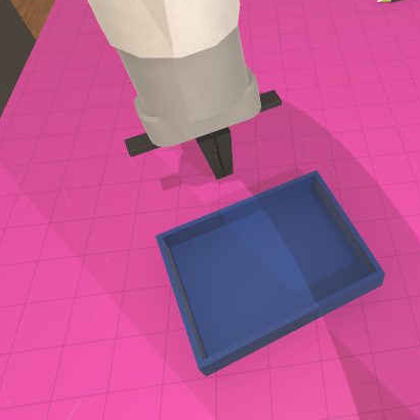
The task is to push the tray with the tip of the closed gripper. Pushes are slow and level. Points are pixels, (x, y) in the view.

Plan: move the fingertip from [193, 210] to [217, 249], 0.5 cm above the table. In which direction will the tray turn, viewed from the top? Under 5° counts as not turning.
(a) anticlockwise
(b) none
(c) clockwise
a
